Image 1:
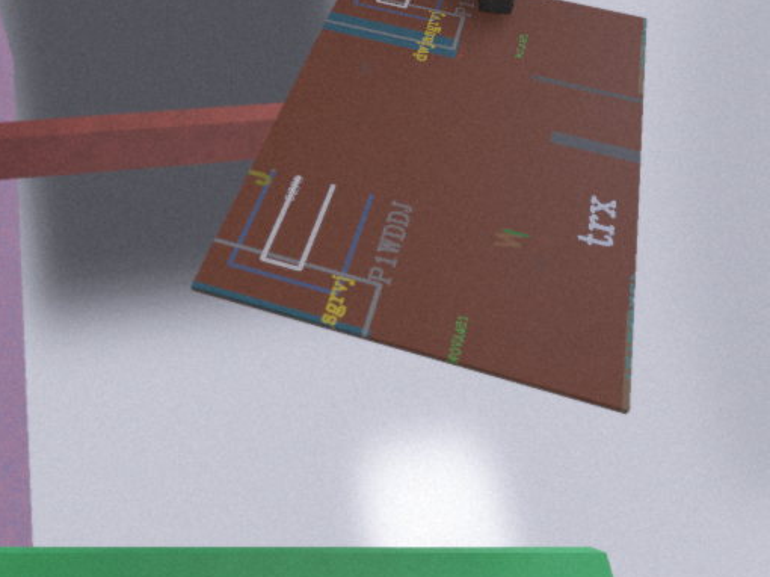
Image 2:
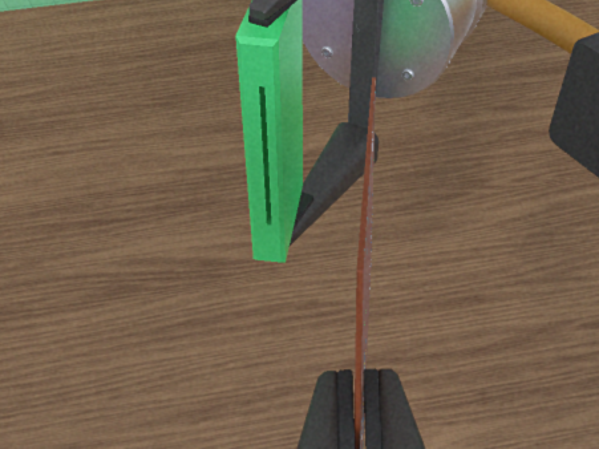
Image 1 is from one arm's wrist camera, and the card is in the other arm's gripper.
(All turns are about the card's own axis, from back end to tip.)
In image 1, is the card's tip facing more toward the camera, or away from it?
toward
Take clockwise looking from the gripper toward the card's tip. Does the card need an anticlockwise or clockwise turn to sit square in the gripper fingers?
anticlockwise
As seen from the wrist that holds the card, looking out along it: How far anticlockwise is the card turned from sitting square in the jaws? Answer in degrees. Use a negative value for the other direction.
-2
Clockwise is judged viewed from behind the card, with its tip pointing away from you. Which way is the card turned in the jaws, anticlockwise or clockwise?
clockwise
